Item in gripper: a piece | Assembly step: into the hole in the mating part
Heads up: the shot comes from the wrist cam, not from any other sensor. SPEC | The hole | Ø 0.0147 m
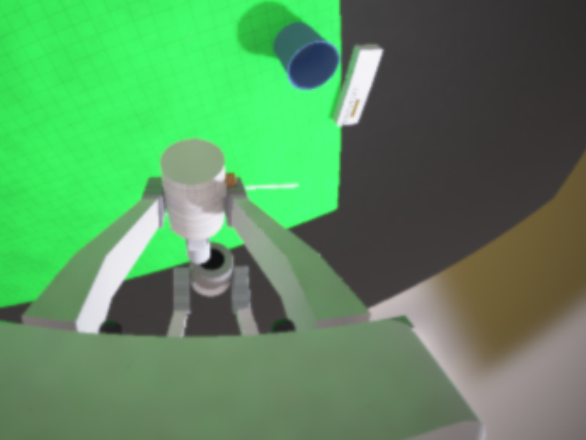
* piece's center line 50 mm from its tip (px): (194, 197)
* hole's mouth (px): (211, 259)
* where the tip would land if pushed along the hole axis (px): (198, 259)
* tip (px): (198, 253)
